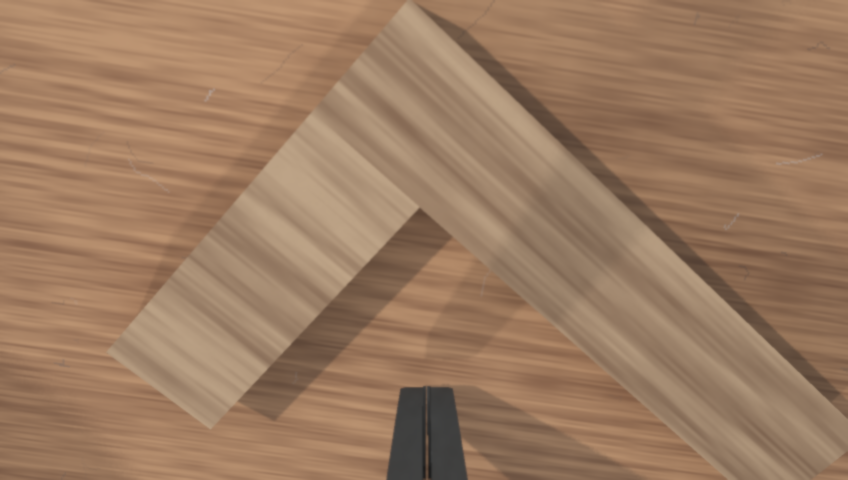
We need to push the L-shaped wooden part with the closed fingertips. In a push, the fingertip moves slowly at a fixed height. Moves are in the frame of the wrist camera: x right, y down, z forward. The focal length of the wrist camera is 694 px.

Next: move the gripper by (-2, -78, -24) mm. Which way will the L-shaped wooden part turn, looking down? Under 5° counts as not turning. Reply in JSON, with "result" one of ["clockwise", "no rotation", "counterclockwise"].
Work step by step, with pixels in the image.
The push goes from (426, 392) to (418, 50).
In the image, it goes mostly up.
The center of mass is at (488, 273).
The push's line passes left of the center of mass.
Pushing up, left of the center of mass, turns it clockwise.
Answer: {"result": "clockwise"}
